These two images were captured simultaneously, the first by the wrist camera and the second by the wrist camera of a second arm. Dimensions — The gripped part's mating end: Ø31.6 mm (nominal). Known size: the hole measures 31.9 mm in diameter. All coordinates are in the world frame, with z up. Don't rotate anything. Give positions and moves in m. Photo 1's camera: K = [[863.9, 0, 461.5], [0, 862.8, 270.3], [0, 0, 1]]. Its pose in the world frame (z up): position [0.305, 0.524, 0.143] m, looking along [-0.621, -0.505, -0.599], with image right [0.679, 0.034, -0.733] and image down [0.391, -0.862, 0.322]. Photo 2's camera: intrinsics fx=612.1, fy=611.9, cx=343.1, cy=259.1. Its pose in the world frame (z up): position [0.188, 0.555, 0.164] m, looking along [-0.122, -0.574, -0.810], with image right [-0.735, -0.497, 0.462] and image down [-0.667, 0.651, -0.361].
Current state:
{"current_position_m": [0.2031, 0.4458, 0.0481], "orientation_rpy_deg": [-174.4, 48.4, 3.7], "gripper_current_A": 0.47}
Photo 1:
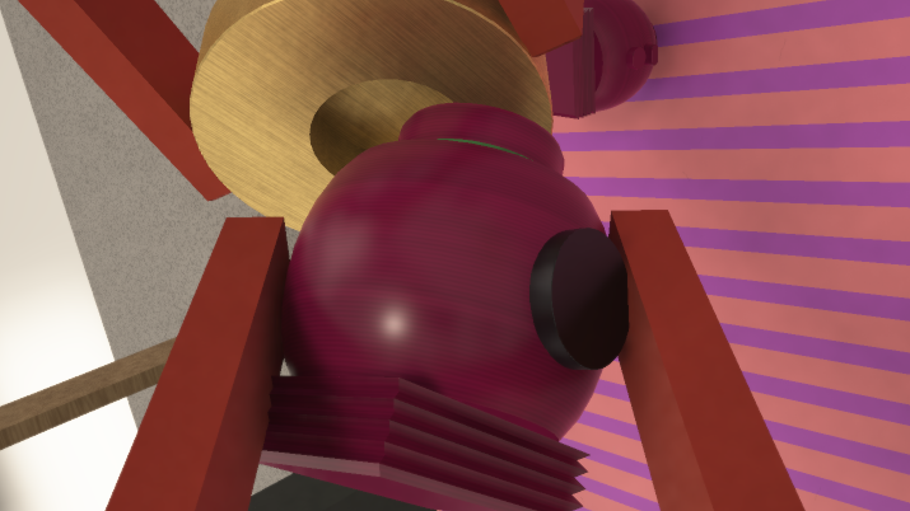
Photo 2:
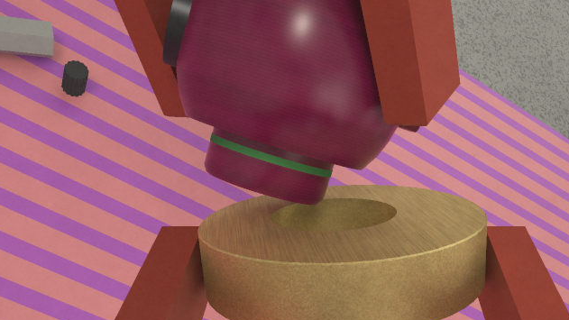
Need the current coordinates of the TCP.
[0.2031, 0.4458, 0.0481]

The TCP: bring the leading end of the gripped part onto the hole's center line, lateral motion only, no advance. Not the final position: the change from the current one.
[-0.0132, -0.0054, 0.0120]

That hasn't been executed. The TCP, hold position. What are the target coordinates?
[0.2031, 0.4458, 0.0481]
